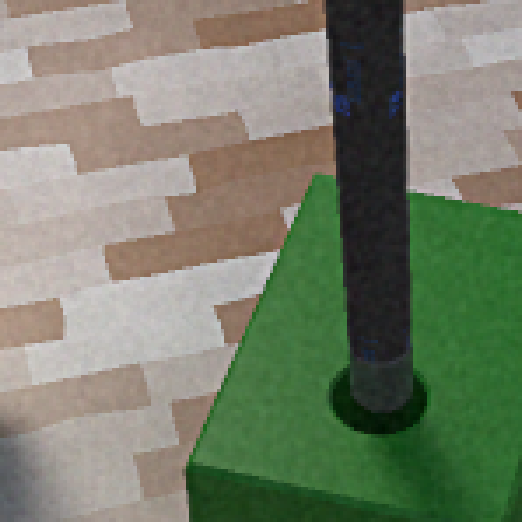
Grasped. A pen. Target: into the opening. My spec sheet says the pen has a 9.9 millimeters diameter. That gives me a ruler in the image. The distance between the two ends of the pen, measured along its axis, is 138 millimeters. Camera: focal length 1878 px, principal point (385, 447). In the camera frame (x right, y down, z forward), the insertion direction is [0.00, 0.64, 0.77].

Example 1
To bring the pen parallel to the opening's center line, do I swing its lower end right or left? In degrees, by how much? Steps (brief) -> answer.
Lower end at (382, 390)
50 mm back along its center line: (372, 175)
If it were straight, that would be at (383, 151)
The difference has a component of 11.4 px left
At about 7.25 px/mm, that's 11.4 / 7.25 = 1.6 mm
Its tail end leans asin(1.6 / 50) = 2° that way, so its lower end points right
So: 2 degrees left

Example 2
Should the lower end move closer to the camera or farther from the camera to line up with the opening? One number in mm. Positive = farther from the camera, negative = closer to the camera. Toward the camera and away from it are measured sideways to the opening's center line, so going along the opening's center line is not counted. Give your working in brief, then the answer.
Lower end at (382, 390), opening at (379, 396)
Gap along the axis ≈ 2.6 mm
Pushed straight in, it lands at (382, 401)
Its miss has a component of 5.2 px closer to the camera
Scale that way ≈ 4.69 px/mm
Offset = 5.2 / 4.69 = 1.1 mm
So: +1.1

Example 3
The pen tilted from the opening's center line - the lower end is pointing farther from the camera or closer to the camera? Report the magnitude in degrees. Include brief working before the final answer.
Lower end at (382, 390)
50 mm back along its center line: (372, 175)
If it were straight, that would be at (383, 151)
The difference has a component of 22.8 px closer to the camera
At about 4.87 px/mm, that's 22.8 / 4.87 = 4.7 mm
Its tail end leans asin(4.7 / 50) = 5° that way, so its lower end points farther from the camera
So: 5 degrees farther
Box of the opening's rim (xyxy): [331, 360, 427, 432]
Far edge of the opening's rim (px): (379, 360)
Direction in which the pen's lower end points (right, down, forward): [0.03, 0.57, 0.82]
